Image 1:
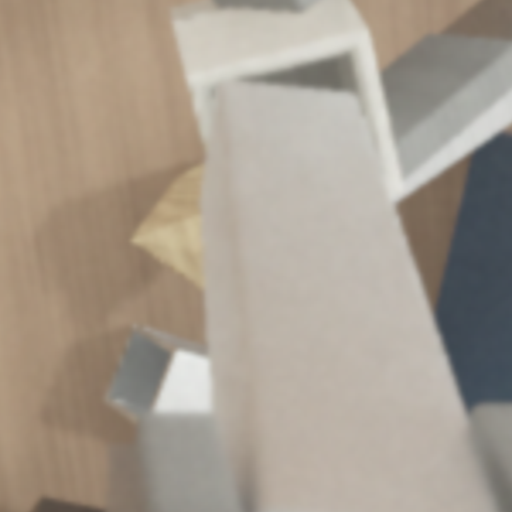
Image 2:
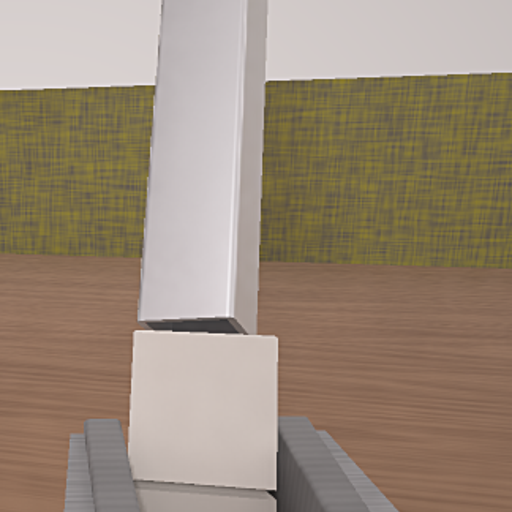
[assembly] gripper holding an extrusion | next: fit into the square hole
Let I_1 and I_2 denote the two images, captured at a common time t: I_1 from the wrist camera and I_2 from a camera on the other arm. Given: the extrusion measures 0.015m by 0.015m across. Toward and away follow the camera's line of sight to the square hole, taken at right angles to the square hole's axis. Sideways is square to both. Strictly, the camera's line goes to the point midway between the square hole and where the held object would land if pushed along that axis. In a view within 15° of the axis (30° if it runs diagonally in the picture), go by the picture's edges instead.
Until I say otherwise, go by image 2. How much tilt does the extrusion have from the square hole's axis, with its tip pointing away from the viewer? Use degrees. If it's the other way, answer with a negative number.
-4
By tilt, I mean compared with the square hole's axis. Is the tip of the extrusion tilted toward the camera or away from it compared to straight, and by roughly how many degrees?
Toward the camera, 4°
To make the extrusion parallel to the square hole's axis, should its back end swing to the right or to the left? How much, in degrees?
Left, 1°
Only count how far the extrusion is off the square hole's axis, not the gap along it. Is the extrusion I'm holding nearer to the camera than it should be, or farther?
It's farther than it should be.
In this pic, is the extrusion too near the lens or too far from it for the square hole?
Too far
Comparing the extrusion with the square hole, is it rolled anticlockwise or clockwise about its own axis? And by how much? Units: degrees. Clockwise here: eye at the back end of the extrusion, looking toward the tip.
Clockwise, 21°
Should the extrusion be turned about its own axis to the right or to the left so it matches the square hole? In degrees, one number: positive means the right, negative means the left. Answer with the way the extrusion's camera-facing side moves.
21
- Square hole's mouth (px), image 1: (296, 136)
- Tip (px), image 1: (277, 152)
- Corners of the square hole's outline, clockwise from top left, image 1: (210, 90), (352, 52), (381, 182), (242, 217)
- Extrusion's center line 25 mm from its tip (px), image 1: (294, 243)
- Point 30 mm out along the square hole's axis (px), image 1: (341, 246)
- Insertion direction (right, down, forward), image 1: [0.06, -0.38, 0.92]
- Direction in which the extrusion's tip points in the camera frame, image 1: [0.12, -0.37, 0.92]
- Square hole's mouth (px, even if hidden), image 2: (199, 346)
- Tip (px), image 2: (197, 333)
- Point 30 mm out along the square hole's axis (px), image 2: (205, 164)
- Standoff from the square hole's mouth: 2.7 mm
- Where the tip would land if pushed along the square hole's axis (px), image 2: (196, 349)
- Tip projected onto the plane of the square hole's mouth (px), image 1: (274, 144)
